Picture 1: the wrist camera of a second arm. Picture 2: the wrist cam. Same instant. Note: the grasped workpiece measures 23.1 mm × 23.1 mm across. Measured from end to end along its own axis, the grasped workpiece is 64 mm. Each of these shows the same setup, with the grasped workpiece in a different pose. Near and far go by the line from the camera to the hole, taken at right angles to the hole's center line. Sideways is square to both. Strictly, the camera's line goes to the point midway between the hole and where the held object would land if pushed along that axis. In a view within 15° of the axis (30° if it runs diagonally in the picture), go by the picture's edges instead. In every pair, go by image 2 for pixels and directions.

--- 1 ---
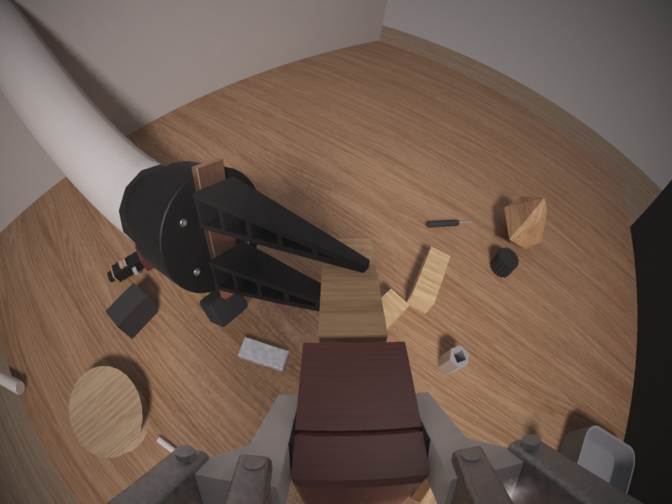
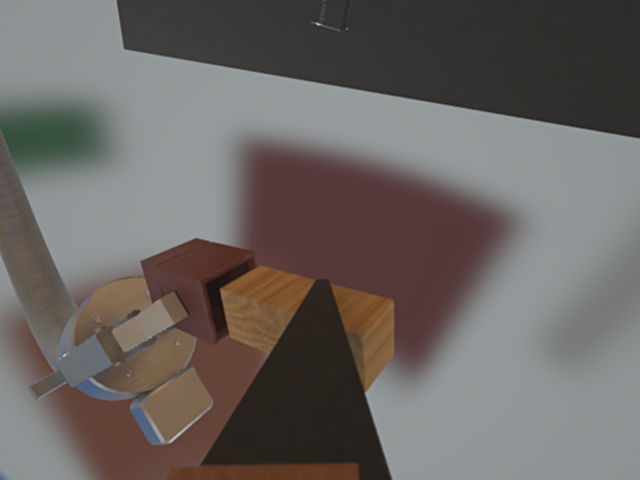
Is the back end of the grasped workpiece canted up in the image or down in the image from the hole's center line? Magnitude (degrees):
0°

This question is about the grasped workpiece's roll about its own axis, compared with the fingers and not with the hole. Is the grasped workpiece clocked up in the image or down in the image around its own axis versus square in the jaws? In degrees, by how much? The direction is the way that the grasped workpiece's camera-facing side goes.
0°

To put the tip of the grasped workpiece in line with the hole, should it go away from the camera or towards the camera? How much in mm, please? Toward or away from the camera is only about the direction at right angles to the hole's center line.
0 mm

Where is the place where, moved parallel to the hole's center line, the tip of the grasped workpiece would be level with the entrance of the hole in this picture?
(235,297)

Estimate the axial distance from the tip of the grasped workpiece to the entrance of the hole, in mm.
6

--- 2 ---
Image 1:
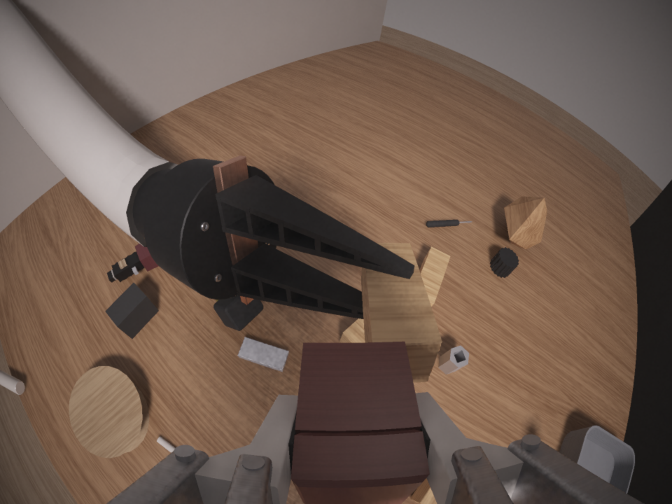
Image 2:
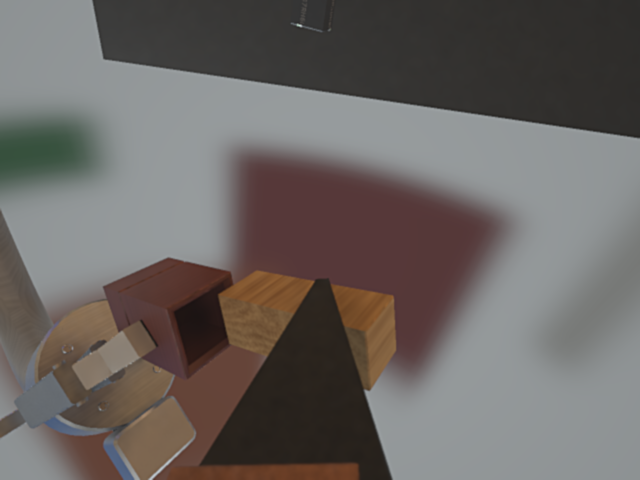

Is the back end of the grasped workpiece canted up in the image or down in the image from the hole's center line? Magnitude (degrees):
1° up

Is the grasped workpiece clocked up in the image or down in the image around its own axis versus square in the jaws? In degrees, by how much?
0°

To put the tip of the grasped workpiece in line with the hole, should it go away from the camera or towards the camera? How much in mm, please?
14 mm towards

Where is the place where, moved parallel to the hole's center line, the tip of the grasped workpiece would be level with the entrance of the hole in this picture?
(241,305)

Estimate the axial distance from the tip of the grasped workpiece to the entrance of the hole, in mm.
1

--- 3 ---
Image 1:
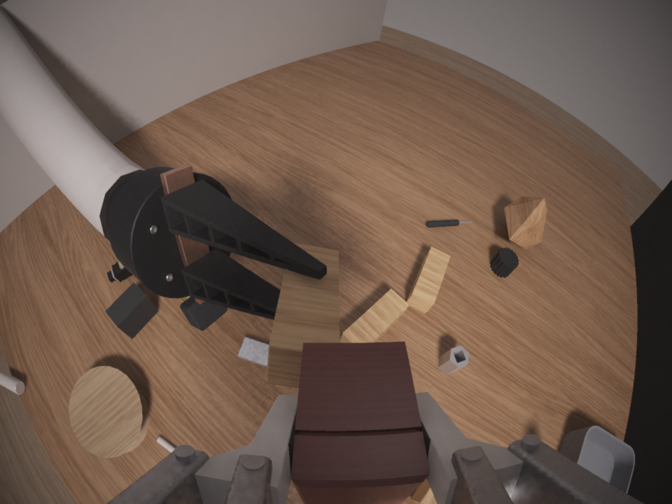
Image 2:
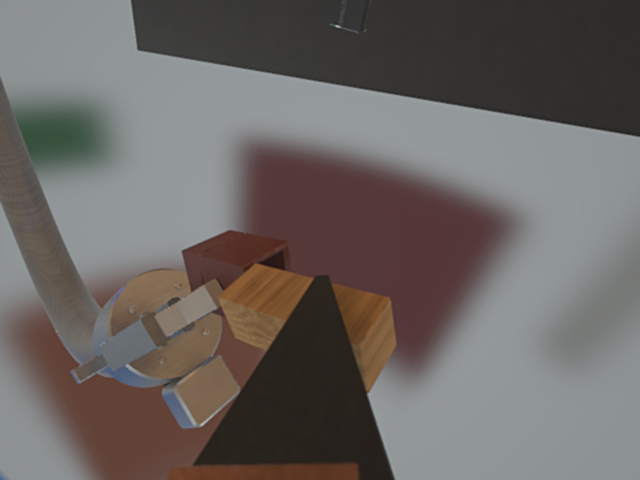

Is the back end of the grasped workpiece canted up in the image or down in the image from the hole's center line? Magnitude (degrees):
0°

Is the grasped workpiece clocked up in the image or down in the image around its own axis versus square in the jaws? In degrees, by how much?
12° down

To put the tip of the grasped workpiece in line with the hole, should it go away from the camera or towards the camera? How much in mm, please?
15 mm away

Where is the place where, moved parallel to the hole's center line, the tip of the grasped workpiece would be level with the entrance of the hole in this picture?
(244,299)

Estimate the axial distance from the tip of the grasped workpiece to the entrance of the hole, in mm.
0

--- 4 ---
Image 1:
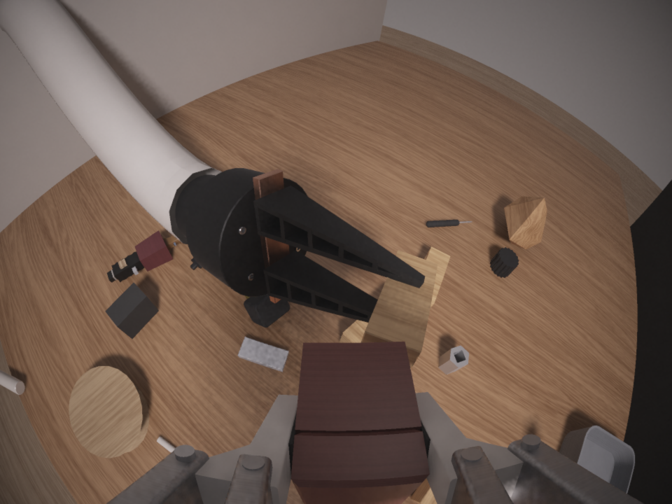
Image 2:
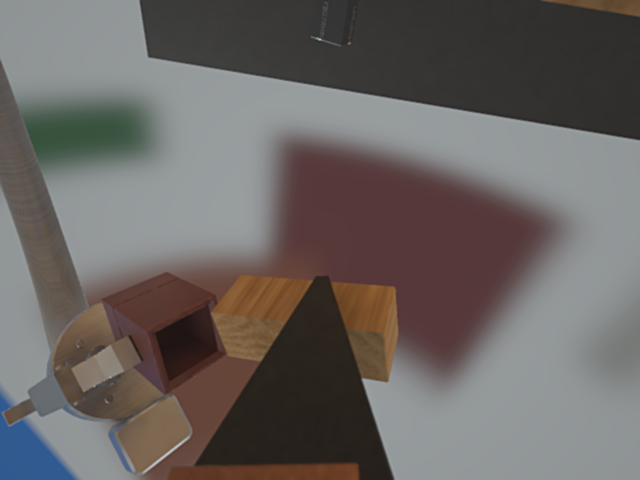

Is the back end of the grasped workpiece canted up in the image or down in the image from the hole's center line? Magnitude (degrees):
17° up

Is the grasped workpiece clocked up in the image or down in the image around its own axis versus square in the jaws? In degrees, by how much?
10° down

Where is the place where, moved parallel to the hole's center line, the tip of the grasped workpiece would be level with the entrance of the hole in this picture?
(214,304)

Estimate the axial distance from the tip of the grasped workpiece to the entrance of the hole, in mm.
13

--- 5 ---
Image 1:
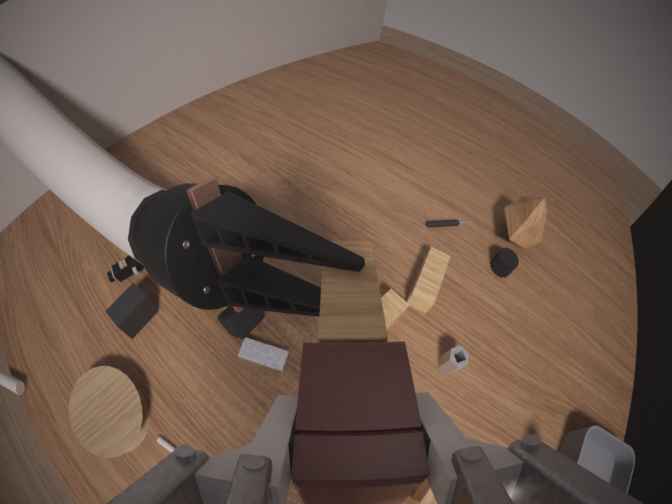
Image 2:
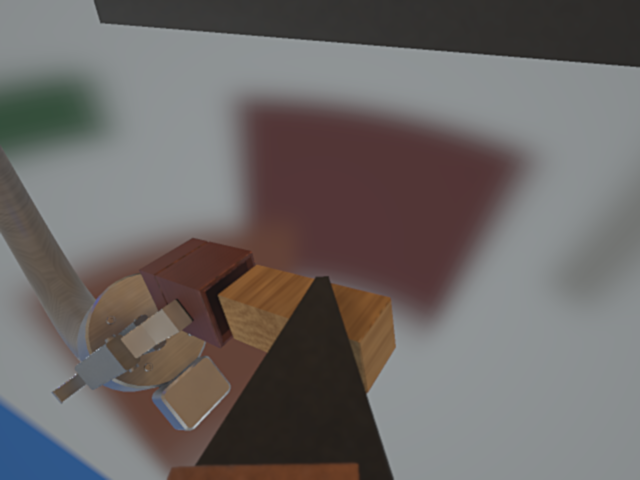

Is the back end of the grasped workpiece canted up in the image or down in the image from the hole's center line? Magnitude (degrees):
0°

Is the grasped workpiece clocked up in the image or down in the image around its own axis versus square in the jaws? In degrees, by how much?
8° down

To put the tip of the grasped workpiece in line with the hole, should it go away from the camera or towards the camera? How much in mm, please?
0 mm

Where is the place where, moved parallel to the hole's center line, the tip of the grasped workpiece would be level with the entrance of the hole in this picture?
(236,298)

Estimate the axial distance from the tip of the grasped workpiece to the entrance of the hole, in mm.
5
